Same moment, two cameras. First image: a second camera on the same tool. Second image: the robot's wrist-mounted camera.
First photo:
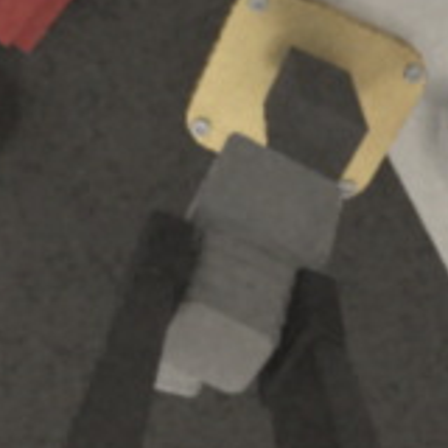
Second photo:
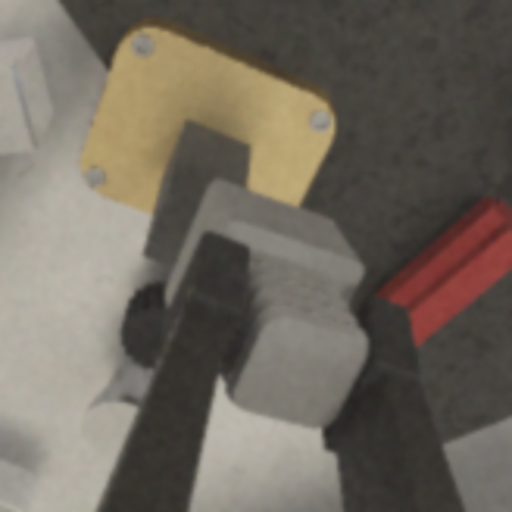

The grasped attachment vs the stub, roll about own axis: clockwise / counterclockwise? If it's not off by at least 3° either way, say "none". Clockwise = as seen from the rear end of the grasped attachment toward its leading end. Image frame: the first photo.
none
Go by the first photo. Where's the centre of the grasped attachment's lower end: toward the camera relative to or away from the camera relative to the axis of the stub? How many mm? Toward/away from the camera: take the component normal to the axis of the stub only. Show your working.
The first photo: leading end at (262, 203), stub at (318, 147)
The second photo: leading end at (249, 259), stub at (192, 239)
Let g be the gap along the axis, d the offset away from the first photo's camera, and s the offset to the right in the first photo
s ≈ -15.0 mm
In the first photo it looks 9.8 mm out along the axis: 0.42 g + 0.9 d + 0.07 s = 9.8
In the second photo it looks 2.0 mm out along the axis: 0.51 g - 0.8 d + 0.32 s = 2.0
Solving: g = 18.6 mm, d = 3.4 mm
Answer: 3.4 mm away
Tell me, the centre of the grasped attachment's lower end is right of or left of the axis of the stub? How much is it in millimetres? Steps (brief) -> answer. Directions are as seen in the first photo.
Leading end at (262, 203), stub at (318, 147)
Gap along the axis ≈ 18.5 mm
Pushed straight on, it lands at (259, 169)
Its miss has a component of 60.5 px left
Scale that way ≈ 4.03 px/mm
Offset = 60.5 / 4.03 = 15.0 mm
Answer: 15.0 mm left
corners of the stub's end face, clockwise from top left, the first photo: (301, 99), (369, 129), (333, 192), (267, 165)
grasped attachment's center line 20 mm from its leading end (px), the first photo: (244, 255)
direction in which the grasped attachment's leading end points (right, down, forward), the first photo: [0.23, -0.65, 0.72]
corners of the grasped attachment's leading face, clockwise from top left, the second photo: (212, 176), (336, 220), (282, 334), (161, 298)
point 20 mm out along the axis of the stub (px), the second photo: (184, 285)
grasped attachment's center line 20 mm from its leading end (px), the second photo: (267, 299)
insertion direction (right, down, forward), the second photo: [0.01, -0.59, 0.81]
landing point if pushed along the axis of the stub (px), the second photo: (252, 217)
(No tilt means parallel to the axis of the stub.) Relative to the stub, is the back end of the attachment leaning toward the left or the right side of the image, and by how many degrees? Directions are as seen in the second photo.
Toward the right side, 12 degrees
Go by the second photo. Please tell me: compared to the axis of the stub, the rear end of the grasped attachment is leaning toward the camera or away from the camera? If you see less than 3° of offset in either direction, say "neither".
toward
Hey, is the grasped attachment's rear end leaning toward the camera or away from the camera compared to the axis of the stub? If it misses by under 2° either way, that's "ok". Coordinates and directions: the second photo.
toward
